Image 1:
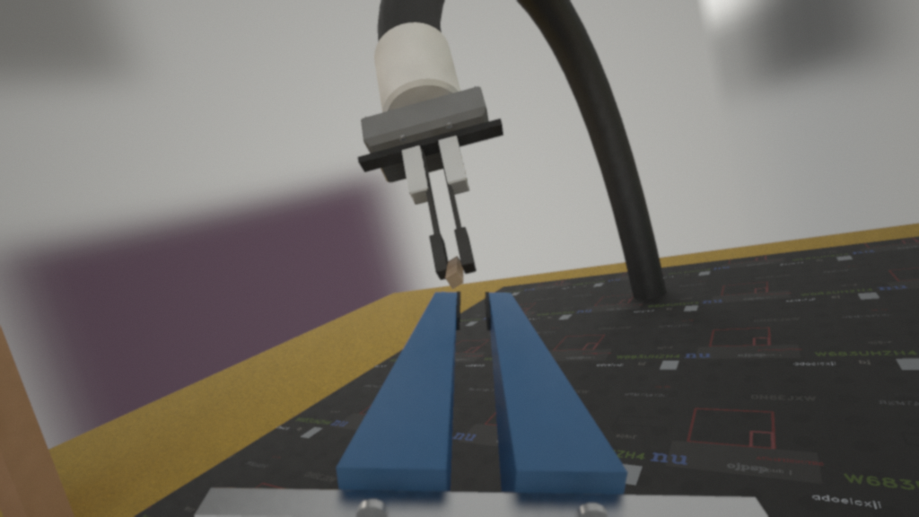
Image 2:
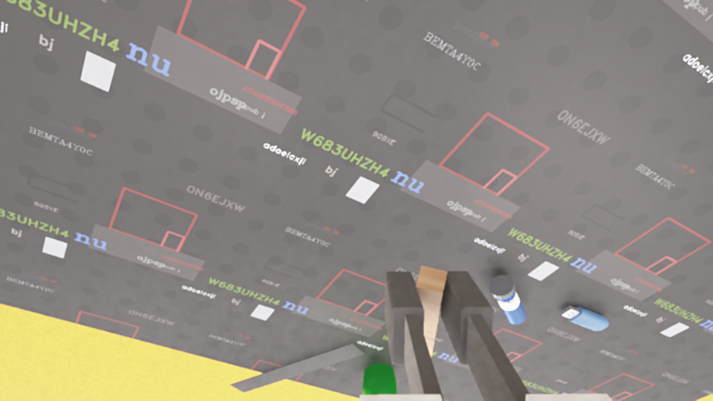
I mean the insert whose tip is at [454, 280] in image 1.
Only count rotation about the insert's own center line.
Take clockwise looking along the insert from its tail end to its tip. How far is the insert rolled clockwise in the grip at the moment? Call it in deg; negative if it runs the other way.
18

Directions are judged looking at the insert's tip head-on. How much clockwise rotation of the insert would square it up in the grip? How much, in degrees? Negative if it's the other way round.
18

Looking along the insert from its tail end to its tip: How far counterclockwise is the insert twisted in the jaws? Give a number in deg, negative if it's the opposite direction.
-18

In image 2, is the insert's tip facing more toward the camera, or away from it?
Away

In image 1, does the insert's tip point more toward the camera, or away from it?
Toward

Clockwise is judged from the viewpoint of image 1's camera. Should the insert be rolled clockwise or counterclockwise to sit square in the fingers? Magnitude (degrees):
18° clockwise
